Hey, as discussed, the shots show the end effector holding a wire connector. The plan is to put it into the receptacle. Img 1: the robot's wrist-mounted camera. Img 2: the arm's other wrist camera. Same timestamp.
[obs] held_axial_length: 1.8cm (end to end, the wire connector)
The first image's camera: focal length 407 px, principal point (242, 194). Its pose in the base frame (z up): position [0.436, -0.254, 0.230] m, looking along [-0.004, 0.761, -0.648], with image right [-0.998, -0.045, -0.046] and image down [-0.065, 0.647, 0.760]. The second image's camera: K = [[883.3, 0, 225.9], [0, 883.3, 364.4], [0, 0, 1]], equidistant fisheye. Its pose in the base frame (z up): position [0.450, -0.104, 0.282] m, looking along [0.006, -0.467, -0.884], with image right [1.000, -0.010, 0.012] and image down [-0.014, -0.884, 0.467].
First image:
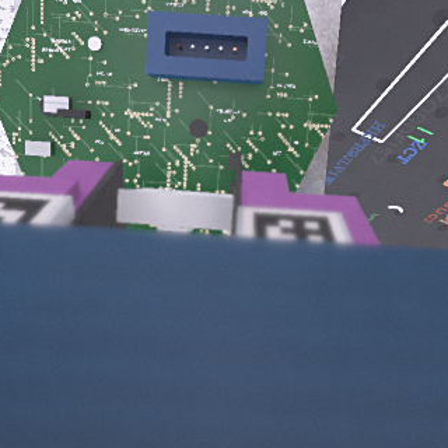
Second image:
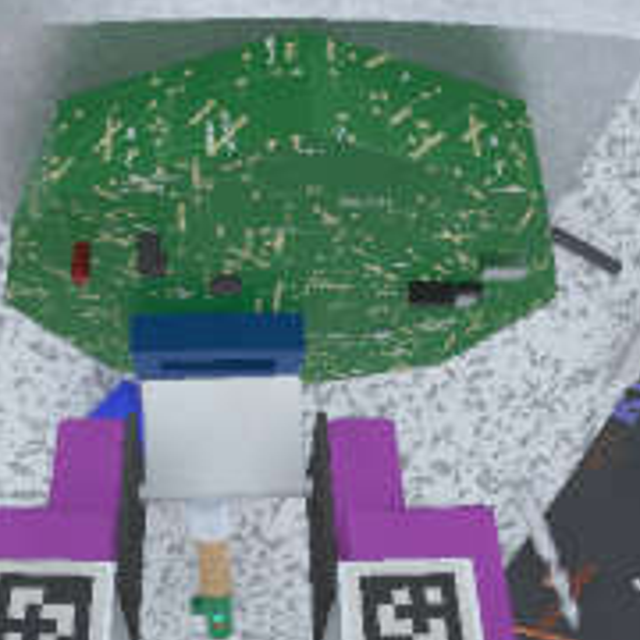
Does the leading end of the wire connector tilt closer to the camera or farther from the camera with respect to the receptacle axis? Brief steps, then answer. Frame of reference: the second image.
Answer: If it were straight, the wire connector would be seen about 71° from end-on
It's seen about 75° from end-on
Its tail end leans 75 - 71 = 4° farther from the camera, so its leading end points closer to the camera
=> Closer
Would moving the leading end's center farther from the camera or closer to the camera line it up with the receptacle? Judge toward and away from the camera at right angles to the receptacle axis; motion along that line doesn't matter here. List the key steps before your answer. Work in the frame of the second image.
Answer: The second image: leading end at (221, 383), receptacle at (217, 365)
The first image: leading end at (187, 203), receptacle at (206, 46)
Let g be the gap along the axis, d the offset away from the second image's camera, and s the offset to the right in the second image
s ≈ 0.6 mm
In the second image it looks 2.7 mm out along the axis: 0.94 g + 0.34 d = 2.7
In the first image it looks -34.2 mm out along the axis: 0.23 g + 0.87 d + 0.42 s = -34.2
Solving: g = 19.0 mm, d = -44.6 mm
=> Farther
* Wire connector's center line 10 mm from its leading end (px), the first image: (180, 207)
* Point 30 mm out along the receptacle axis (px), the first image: (193, 14)
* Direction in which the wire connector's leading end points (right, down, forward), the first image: [0.03, -0.05, 1.00]
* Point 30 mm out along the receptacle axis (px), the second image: (219, 507)
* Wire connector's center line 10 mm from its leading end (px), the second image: (224, 447)
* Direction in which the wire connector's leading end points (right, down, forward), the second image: [-0.04, -0.96, 0.27]
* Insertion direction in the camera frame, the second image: [-0.02, -0.94, 0.34]
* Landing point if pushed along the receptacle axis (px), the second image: (220, 272)
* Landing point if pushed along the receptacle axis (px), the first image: (196, 194)
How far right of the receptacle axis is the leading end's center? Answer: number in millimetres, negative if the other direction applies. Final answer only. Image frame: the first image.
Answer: -3.6
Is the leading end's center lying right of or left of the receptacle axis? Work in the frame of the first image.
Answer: Left
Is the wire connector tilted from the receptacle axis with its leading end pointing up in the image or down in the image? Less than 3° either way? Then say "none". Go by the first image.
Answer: Down
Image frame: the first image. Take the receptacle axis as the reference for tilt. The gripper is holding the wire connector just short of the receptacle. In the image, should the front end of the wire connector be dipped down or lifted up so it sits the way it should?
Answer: up
